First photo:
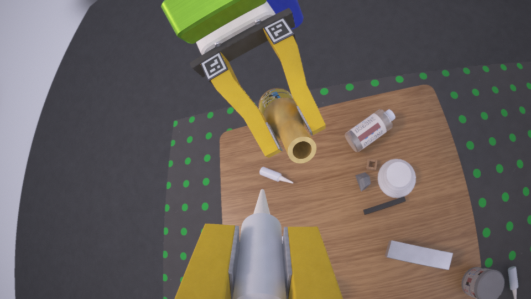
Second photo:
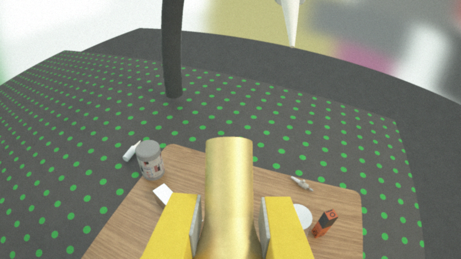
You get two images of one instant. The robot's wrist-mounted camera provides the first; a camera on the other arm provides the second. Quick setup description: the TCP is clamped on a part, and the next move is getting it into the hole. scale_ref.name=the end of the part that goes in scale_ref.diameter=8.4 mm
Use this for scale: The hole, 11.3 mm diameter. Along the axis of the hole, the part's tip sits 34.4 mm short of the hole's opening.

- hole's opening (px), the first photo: (302, 150)
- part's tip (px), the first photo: (262, 190)
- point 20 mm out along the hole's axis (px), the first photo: (312, 168)
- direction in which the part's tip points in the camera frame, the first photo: [0.00, -0.38, 0.92]
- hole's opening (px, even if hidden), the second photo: (229, 142)
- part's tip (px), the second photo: (292, 46)
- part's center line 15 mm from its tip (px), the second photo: (291, 16)
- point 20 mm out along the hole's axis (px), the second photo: (229, 92)
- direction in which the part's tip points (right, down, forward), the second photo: [-0.08, 0.98, -0.16]
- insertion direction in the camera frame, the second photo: [0.00, 0.96, -0.28]
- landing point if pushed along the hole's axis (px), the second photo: (303, 134)
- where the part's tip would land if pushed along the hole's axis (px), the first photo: (255, 154)
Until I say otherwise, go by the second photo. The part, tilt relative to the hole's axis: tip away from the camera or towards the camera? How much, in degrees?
6° away
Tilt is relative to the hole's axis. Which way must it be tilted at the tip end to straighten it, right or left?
right
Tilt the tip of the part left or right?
Right
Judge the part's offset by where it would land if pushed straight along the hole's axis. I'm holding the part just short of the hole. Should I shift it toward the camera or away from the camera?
I should shift it away from the camera.
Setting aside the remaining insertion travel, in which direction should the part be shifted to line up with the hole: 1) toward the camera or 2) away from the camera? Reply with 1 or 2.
2
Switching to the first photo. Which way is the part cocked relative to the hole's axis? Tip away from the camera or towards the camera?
away
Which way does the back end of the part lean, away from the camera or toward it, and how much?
Toward the camera, 6 degrees.
